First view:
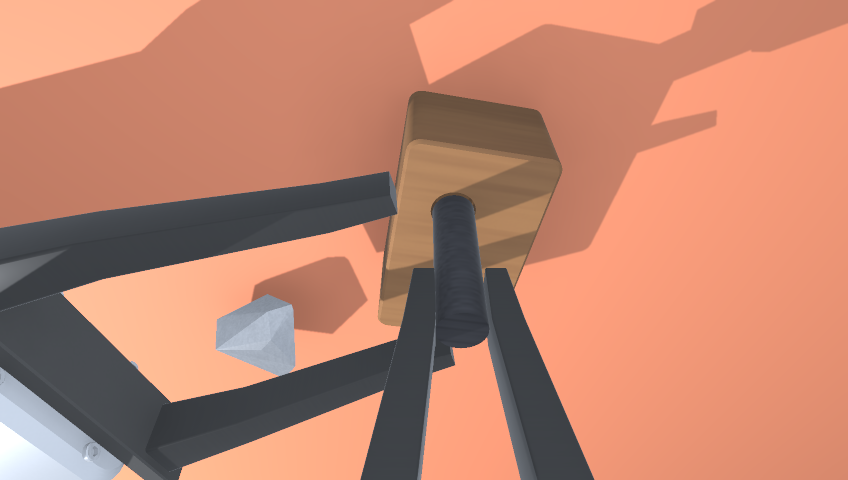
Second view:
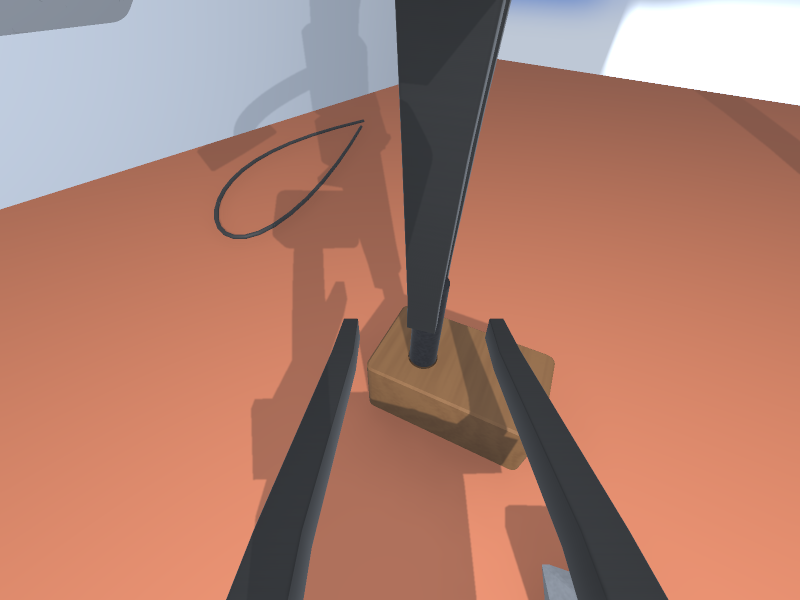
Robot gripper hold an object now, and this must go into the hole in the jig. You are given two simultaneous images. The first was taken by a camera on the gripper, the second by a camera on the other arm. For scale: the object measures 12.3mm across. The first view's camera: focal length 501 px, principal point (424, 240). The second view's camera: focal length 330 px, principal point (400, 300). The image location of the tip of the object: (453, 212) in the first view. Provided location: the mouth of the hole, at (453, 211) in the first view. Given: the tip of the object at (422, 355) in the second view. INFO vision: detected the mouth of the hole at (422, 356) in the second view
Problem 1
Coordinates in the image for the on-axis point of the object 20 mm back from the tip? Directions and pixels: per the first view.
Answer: (456, 257)
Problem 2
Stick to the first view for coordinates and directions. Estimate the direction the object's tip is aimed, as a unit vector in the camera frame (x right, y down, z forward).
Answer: [0.00, -0.64, 0.77]
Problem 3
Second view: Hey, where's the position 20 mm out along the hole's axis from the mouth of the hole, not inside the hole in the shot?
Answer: (426, 328)
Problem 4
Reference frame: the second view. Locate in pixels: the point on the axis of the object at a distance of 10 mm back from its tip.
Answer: (424, 342)
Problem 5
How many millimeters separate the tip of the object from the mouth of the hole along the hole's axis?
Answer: 0.6 mm
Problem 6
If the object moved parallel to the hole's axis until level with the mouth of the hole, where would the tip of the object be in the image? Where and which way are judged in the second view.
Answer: (422, 356)
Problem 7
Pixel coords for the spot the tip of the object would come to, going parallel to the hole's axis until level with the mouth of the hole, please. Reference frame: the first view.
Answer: (453, 211)
